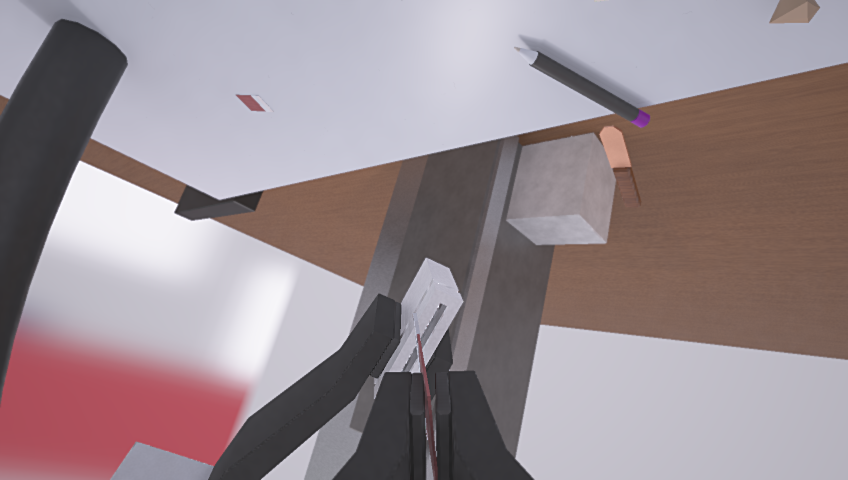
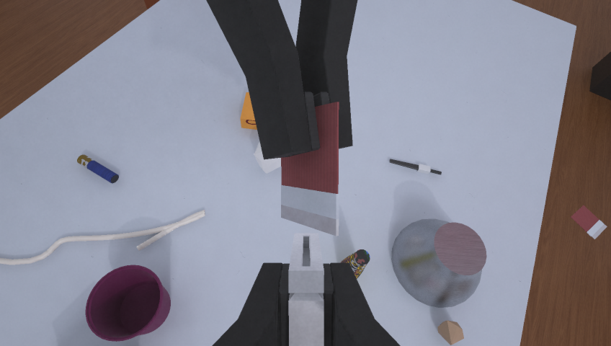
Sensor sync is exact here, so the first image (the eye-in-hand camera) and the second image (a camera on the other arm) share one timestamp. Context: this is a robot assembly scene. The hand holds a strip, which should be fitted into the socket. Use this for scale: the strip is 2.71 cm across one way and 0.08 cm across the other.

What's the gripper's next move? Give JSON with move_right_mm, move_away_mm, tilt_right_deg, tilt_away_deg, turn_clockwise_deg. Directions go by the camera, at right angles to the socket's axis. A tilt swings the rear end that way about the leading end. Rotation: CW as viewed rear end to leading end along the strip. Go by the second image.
{"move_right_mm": 0.0, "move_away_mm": -0.3, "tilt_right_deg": 0, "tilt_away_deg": 0, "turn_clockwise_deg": 33}
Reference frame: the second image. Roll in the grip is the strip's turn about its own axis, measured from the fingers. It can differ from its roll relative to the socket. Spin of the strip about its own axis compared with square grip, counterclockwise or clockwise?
counterclockwise
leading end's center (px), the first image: [420, 364]
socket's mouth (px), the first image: [417, 351]
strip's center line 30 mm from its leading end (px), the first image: [434, 457]
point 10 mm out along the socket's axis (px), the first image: [420, 373]
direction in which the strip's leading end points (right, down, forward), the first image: [-0.10, -0.30, 0.95]
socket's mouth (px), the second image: [306, 248]
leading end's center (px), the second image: [306, 225]
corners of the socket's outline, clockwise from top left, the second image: [303, 235], [309, 235], [310, 266], [302, 266]
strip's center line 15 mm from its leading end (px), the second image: [306, 170]
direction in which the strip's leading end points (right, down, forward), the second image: [0.00, 1.00, 0.07]
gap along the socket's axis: 6.2 mm
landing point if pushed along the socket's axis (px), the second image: [306, 248]
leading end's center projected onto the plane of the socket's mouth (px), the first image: [417, 350]
